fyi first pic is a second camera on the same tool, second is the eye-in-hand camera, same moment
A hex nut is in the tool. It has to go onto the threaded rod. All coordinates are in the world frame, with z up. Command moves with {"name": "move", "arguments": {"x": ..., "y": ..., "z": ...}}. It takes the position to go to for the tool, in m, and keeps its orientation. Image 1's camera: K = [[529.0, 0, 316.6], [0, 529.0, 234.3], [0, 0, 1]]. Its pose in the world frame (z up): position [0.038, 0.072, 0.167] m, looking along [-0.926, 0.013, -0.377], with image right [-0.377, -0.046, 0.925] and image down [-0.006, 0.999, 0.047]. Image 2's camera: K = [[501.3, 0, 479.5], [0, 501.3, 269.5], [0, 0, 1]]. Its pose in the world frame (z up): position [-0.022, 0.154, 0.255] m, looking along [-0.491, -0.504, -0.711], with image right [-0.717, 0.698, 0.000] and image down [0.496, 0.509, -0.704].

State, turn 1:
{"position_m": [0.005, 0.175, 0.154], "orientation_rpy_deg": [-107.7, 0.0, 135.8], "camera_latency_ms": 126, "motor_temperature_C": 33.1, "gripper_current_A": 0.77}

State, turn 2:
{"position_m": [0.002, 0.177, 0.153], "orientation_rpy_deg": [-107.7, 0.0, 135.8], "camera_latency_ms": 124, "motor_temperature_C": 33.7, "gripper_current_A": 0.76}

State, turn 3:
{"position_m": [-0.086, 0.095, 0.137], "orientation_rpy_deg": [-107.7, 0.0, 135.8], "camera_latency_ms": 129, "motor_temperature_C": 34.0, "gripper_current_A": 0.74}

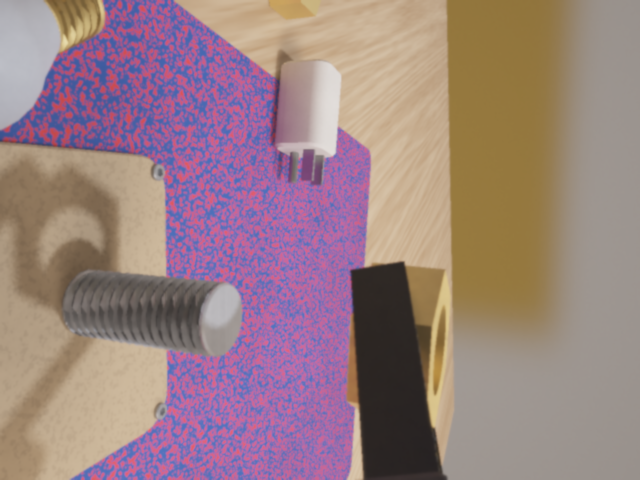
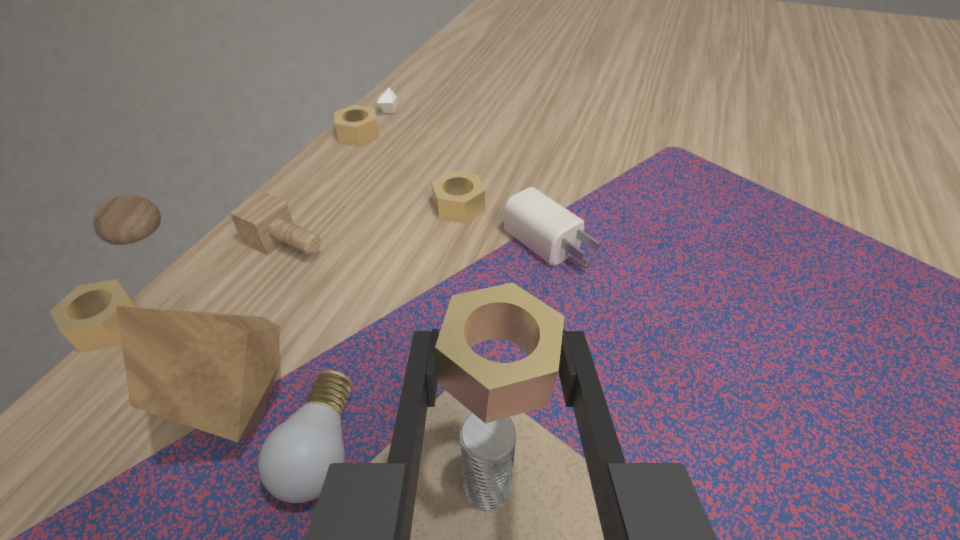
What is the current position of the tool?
[-0.086, 0.095, 0.137]
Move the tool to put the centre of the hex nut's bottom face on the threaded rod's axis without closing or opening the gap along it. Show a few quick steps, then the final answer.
Now at [-0.086, 0.095, 0.137]
Move by [0.002, -0.001, 0.000]
x: -0.086 + 0.002 = -0.084
y: 0.095 - 0.001 = 0.094
z: 0.137 + 0.000 = 0.137
Answer: {"name": "move", "arguments": {"x": -0.084, "y": 0.094, "z": 0.137}}
